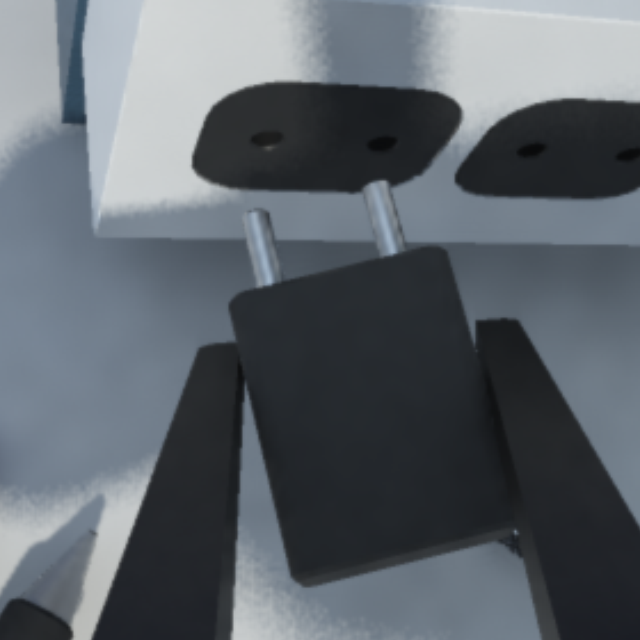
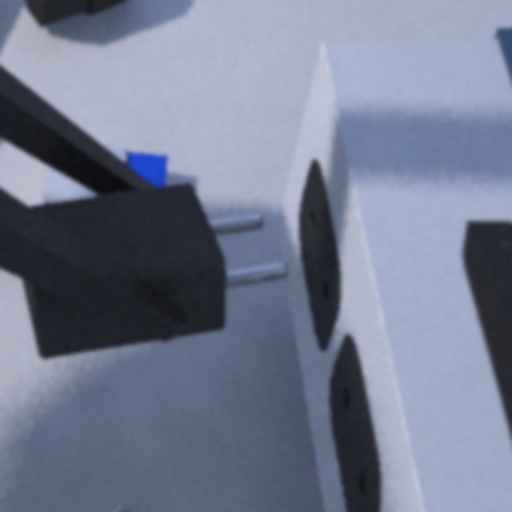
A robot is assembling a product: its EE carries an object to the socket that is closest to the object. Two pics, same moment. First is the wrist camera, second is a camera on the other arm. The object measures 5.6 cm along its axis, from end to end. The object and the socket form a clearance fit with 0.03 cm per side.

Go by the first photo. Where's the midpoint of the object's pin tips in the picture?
(314, 199)
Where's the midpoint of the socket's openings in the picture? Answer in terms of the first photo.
(325, 143)
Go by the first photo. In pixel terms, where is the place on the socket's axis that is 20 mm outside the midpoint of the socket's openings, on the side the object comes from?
(341, 259)
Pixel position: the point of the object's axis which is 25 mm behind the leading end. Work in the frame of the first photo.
(354, 351)
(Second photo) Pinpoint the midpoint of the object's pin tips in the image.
(273, 244)
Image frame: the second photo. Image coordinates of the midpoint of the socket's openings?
(318, 254)
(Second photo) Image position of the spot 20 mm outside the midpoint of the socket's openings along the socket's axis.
(230, 257)
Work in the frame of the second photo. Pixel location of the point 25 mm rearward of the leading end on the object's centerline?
(165, 260)
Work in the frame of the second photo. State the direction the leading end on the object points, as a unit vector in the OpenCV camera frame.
[0.98, -0.14, 0.17]
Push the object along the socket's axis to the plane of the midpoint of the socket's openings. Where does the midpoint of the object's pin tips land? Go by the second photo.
(316, 242)
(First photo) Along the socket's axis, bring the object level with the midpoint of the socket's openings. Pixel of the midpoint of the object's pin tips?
(307, 141)
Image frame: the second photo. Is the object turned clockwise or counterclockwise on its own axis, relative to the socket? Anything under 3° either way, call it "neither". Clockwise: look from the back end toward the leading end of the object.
counterclockwise
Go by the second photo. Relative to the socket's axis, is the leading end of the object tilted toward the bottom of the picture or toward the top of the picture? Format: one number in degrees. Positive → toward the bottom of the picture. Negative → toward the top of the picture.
-7
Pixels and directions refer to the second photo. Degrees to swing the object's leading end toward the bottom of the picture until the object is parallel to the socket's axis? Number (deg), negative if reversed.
+7
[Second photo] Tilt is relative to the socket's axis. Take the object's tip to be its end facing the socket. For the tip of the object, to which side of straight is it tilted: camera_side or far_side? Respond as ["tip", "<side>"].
["tip", "far_side"]
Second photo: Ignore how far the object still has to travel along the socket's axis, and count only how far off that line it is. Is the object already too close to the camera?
No
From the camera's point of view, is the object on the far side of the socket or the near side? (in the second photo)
The far side
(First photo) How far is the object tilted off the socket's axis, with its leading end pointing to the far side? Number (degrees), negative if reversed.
-4
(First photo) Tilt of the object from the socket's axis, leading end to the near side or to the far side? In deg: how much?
near side, 4°
